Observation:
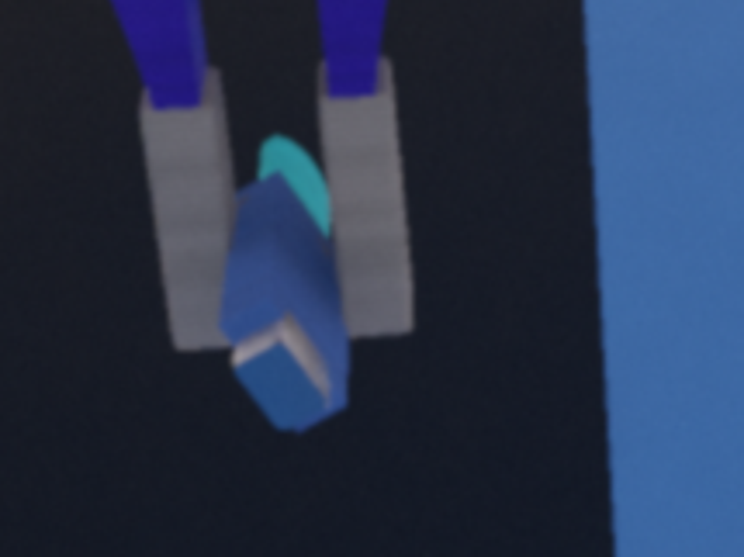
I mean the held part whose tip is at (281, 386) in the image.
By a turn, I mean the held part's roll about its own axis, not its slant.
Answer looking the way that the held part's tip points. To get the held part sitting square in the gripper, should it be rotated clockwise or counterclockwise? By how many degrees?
Counterclockwise, 27.2 degrees
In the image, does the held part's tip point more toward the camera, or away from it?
Toward
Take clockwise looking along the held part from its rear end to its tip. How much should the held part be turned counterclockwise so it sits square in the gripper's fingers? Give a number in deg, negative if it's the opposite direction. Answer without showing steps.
27.2
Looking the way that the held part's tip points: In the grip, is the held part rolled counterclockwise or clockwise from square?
Clockwise
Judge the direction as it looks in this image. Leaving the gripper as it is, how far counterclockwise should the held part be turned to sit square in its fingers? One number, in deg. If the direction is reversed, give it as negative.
-27.2
